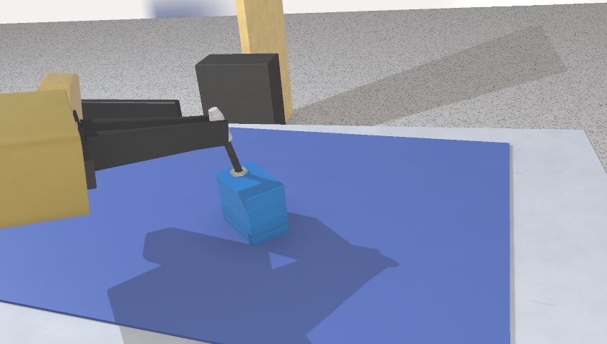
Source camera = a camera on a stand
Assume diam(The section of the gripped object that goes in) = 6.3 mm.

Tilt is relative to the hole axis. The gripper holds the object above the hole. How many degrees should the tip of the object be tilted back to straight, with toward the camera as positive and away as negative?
+3.6°
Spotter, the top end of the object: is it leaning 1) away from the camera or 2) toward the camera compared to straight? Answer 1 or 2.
2
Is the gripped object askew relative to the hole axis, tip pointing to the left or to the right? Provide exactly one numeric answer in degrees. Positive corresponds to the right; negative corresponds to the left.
+12.4
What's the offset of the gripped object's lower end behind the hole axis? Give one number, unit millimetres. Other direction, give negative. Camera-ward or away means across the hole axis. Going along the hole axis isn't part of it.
-1
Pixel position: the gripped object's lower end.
(238, 170)
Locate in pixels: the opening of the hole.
(238, 170)
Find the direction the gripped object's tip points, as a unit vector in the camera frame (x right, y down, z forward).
[0.28, 0.80, 0.53]
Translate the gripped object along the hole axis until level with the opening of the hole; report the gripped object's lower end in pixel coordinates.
(238, 170)
